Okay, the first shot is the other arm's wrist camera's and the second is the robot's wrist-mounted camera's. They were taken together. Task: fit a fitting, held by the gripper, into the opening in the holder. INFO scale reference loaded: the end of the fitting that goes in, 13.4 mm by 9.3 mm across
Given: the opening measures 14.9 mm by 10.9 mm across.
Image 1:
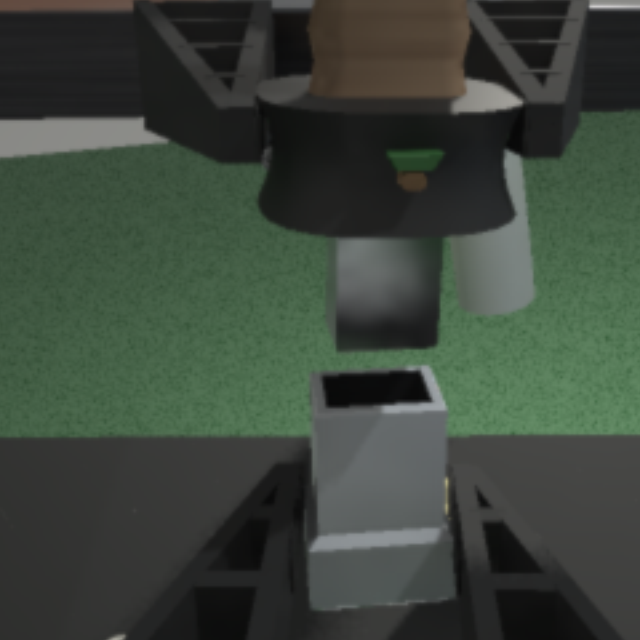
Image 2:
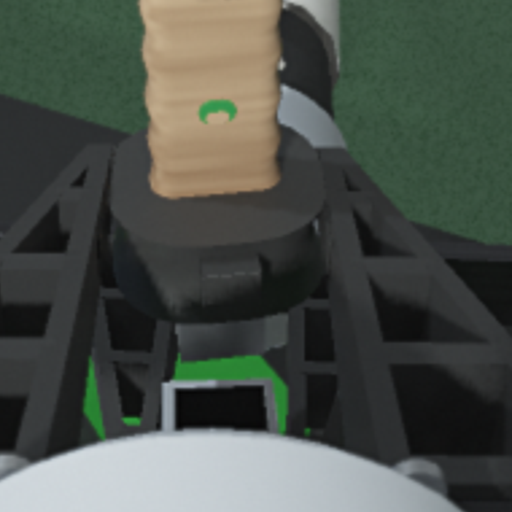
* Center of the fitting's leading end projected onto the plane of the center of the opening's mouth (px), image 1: (380, 407)
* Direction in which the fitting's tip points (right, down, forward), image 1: [-0.02, 0.93, 0.37]
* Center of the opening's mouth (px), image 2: (220, 413)
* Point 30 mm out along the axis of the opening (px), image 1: (374, 182)
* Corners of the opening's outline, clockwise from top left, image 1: (320, 374), (420, 369), (433, 402), (326, 408)
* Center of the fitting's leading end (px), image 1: (380, 337)
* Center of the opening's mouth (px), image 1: (375, 388)

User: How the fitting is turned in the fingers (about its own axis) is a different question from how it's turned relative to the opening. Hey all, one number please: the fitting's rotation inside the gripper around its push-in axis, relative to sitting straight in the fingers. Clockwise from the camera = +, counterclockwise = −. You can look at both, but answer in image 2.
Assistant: -7°

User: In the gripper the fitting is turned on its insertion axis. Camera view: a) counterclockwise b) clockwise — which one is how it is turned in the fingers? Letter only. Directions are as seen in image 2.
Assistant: a
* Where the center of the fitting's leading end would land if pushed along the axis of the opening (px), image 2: (218, 383)

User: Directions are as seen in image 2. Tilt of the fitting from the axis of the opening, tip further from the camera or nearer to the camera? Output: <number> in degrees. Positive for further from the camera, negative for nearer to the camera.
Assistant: 0
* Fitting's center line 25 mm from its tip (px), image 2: (216, 214)

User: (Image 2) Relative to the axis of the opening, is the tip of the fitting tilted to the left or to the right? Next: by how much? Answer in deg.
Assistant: 2° right

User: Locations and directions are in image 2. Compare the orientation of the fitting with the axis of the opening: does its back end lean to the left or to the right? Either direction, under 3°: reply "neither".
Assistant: neither
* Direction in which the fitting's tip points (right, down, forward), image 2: [0.02, 0.89, 0.45]
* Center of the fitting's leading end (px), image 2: (219, 337)

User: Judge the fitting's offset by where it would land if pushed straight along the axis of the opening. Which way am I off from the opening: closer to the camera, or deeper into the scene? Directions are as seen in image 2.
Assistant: Deeper into the scene.
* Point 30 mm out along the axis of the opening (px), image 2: (222, 269)
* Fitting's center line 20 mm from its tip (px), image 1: (384, 190)

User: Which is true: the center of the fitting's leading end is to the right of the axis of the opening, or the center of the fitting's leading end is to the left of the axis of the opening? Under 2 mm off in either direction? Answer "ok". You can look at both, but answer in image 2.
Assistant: ok

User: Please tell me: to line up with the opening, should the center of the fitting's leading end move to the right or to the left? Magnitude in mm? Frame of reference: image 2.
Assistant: 0.4 mm right

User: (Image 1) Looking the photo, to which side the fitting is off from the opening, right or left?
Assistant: Right

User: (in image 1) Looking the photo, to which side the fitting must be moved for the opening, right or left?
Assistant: Left
